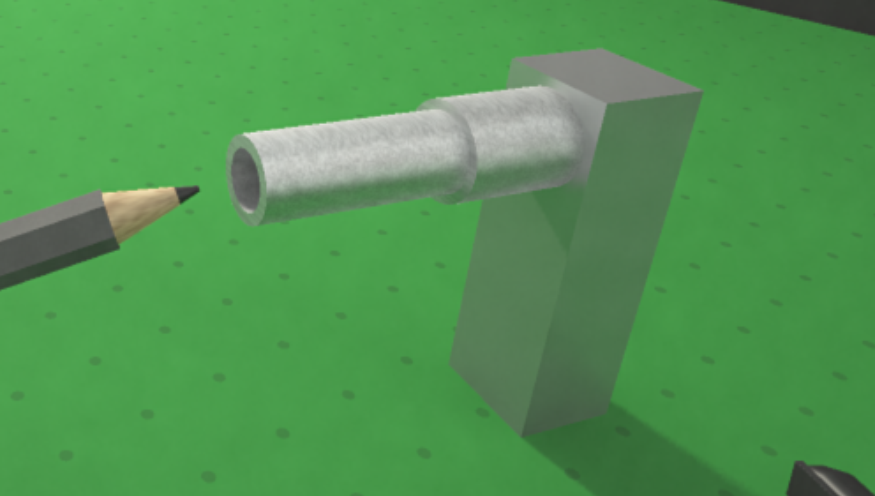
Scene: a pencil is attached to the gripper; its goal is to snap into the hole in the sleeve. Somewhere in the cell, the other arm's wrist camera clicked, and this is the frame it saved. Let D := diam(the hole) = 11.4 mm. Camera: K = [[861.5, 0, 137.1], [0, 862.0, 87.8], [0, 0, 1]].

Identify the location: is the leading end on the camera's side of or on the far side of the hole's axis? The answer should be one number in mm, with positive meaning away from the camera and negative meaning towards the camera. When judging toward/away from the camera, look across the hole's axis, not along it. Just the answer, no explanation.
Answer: -1

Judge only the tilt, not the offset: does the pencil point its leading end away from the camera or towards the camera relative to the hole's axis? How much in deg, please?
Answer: towards, 18 degrees

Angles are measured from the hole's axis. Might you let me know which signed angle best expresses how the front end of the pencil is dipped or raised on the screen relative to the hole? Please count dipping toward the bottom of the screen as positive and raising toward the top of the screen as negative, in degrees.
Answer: -11°

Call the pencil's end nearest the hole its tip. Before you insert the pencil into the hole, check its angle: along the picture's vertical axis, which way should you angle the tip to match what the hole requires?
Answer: Down

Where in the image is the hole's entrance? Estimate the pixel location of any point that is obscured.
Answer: (245, 180)

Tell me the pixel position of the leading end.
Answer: (199, 188)

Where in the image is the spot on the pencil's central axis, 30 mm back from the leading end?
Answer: (31, 246)

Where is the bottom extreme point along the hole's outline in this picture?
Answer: (250, 212)

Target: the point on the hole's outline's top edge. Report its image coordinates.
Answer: (240, 147)

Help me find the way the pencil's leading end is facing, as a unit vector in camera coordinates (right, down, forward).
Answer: [0.95, -0.32, 0.03]

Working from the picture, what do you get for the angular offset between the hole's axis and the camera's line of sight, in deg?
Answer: 65 degrees

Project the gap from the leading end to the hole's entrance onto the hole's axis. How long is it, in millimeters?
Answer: 9 mm

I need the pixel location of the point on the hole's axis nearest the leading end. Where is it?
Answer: (197, 187)

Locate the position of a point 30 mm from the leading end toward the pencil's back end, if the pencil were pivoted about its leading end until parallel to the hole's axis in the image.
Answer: (25, 214)

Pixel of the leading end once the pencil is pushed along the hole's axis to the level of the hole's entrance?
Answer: (246, 181)
